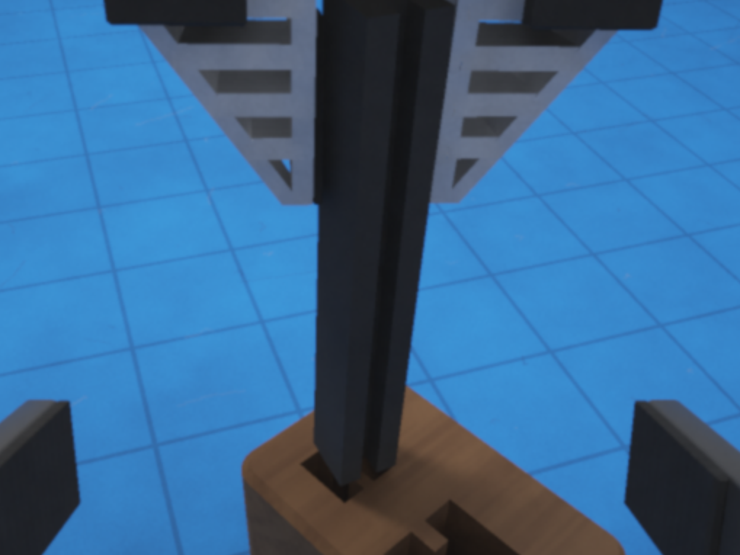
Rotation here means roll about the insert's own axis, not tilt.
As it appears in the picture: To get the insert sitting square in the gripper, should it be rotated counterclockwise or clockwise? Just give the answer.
Clockwise

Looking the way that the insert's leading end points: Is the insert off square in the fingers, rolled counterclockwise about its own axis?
Yes
